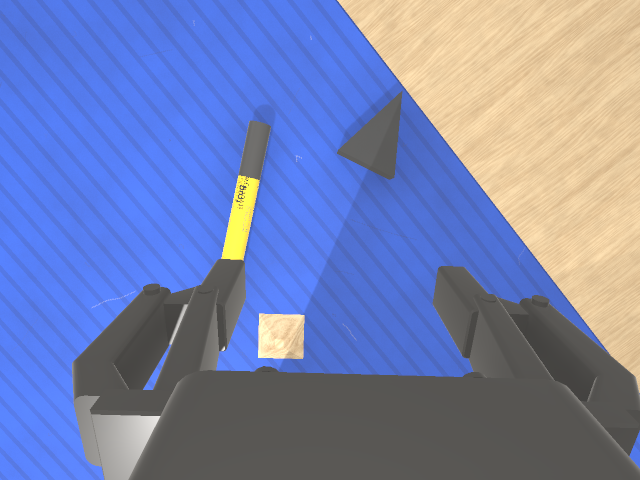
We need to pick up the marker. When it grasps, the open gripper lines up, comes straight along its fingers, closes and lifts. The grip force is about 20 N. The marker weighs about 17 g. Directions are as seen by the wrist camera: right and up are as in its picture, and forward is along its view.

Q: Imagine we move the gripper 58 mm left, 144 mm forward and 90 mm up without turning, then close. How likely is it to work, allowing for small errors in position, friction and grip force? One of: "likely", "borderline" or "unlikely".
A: likely

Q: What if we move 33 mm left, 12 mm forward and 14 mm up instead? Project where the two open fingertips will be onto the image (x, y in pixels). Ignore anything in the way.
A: [168, 241] and [341, 246]

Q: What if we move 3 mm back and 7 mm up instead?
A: [243, 262] and [437, 268]

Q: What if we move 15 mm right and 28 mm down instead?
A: [287, 358] and [475, 363]

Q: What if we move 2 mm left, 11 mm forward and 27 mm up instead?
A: [245, 206] and [420, 212]
